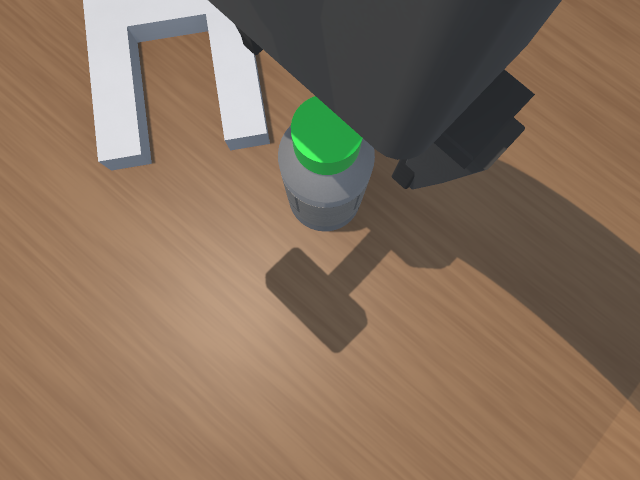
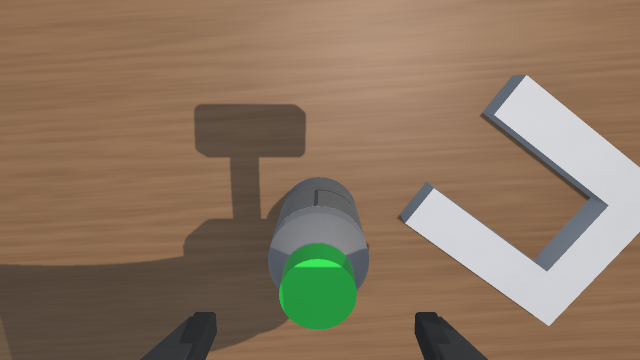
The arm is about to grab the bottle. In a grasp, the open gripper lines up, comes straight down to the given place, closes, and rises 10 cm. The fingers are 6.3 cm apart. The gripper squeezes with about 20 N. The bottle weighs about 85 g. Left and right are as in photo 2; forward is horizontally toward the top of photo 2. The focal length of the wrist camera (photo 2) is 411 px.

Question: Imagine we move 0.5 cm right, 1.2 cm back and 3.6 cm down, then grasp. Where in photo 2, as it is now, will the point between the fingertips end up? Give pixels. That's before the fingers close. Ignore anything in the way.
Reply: [329, 299]

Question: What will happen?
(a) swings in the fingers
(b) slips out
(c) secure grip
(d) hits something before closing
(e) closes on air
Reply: b
